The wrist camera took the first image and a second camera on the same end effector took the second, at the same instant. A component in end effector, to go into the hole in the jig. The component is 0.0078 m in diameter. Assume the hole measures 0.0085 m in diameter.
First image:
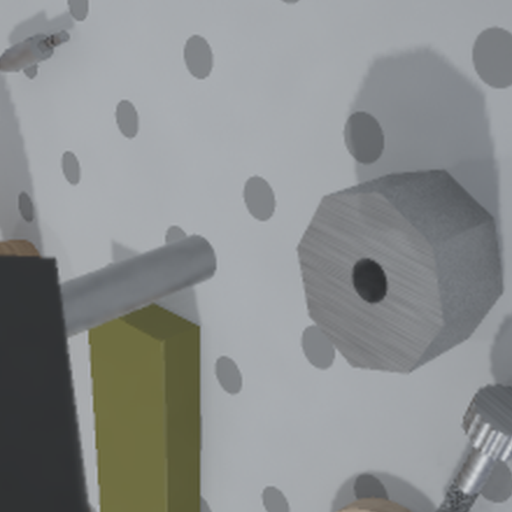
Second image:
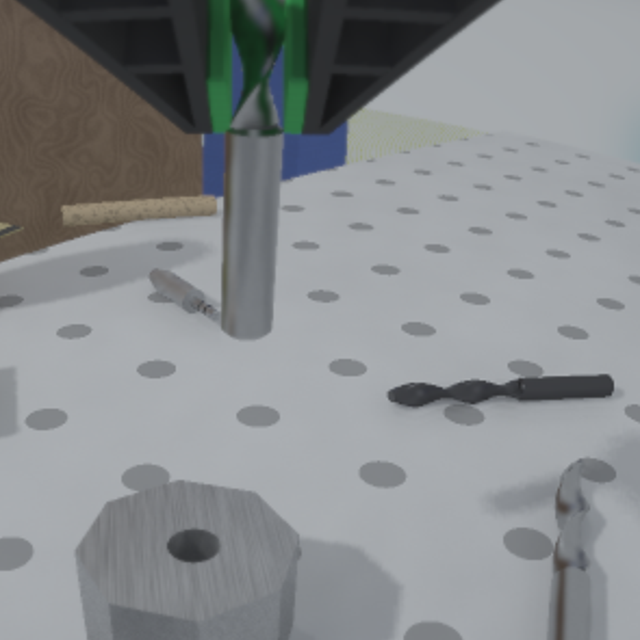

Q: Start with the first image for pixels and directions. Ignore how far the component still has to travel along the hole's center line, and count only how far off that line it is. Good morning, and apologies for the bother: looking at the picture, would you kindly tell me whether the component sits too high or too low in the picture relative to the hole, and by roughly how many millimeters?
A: Too high, by 14.2 mm
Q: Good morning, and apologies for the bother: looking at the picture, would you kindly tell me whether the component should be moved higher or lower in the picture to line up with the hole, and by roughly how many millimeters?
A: Lower, by 14.2 mm
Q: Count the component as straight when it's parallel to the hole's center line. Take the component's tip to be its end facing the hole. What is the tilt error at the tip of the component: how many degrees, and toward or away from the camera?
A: 4.3° away from the camera
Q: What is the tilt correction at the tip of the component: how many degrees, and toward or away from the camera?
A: 4.3° toward the camera
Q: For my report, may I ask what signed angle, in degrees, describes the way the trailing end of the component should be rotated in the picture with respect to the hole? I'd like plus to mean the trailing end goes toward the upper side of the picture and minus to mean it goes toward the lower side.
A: +2.5°
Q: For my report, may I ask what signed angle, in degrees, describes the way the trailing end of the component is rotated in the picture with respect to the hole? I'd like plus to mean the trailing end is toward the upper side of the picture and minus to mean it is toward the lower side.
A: -2.5°
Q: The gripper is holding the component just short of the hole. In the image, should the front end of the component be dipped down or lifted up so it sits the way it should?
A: down
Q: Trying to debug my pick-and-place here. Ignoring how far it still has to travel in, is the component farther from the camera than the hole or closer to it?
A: Farther
